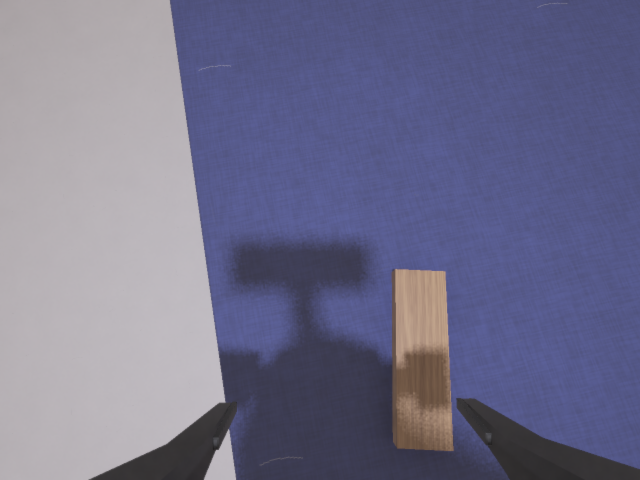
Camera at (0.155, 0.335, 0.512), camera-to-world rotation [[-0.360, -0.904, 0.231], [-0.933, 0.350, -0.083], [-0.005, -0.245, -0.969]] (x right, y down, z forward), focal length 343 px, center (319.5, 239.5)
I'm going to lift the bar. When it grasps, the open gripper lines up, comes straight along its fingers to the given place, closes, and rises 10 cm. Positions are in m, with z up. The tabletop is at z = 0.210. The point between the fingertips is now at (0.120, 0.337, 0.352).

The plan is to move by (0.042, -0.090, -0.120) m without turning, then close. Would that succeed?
No.

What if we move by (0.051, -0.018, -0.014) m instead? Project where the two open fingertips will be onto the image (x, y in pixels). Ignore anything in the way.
(245, 283) and (431, 280)

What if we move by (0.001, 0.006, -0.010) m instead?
(228, 403) and (434, 399)
